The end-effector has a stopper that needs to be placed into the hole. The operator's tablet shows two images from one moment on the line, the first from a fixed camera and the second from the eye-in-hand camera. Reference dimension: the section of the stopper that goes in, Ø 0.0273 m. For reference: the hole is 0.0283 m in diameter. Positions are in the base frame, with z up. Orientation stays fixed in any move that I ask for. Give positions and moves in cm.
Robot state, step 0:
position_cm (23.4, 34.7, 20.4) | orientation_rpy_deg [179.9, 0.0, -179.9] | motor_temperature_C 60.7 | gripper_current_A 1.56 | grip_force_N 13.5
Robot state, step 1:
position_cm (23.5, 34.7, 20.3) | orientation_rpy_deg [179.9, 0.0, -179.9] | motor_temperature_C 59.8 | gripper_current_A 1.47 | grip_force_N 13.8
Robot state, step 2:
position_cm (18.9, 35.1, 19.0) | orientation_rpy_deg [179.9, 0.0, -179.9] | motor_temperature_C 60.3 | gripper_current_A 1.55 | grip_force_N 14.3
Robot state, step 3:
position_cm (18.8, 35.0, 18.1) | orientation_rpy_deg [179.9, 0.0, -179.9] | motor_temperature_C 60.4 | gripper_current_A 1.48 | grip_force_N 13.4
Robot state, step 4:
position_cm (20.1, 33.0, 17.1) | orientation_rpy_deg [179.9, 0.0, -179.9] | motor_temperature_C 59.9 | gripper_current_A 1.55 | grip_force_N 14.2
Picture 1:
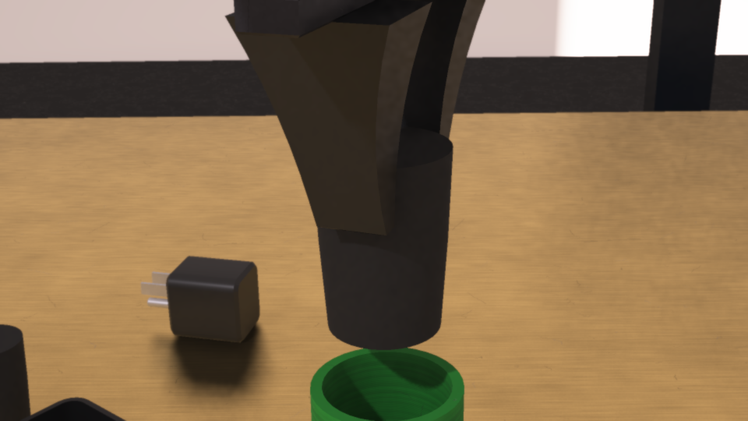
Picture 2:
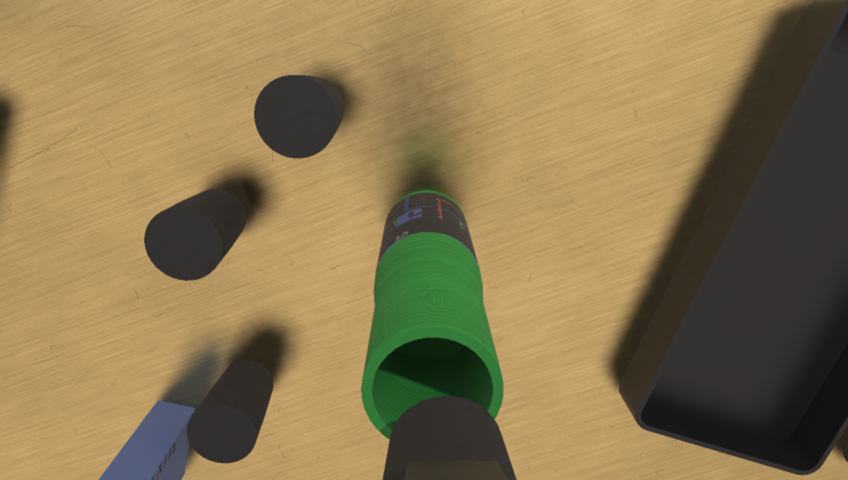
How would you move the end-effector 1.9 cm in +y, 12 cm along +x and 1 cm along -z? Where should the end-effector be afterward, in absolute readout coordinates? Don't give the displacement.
(32.1, 34.9, 16.1)

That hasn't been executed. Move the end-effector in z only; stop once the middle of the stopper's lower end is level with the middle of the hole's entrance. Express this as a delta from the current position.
(0.0, 0.0, -1.2)

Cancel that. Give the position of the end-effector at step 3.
(18.8, 35.0, 18.1)
